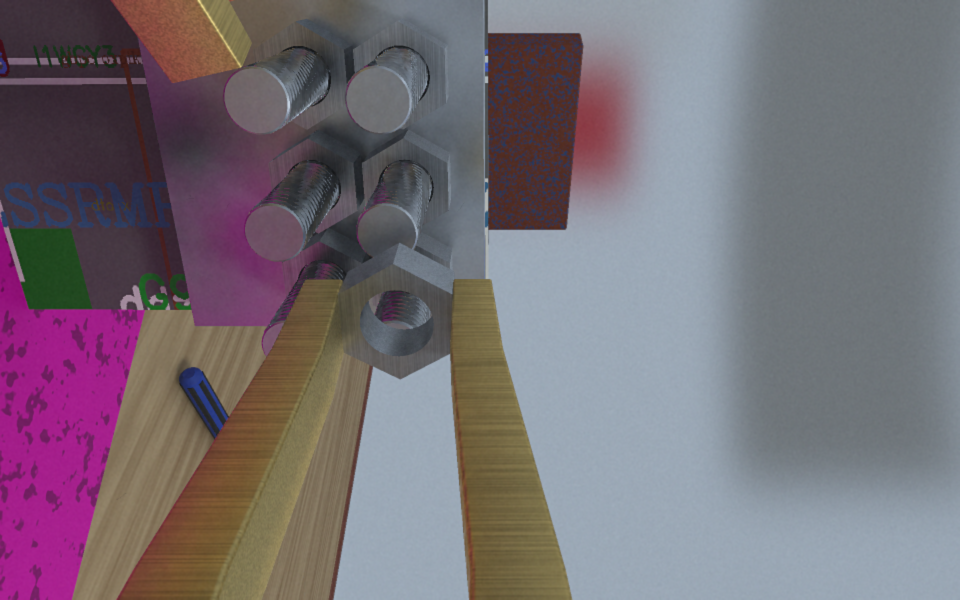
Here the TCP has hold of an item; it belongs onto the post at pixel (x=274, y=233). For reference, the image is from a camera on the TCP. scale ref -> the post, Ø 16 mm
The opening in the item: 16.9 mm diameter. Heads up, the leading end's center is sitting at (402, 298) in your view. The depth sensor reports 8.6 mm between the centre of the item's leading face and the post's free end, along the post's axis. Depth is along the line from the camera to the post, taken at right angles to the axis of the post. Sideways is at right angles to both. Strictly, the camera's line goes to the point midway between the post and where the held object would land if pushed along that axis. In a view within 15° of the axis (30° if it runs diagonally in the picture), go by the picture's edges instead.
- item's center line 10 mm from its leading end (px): (398, 316)
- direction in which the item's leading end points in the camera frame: [0.00, -0.42, 0.91]
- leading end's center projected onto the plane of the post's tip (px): (406, 284)
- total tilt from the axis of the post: 1°
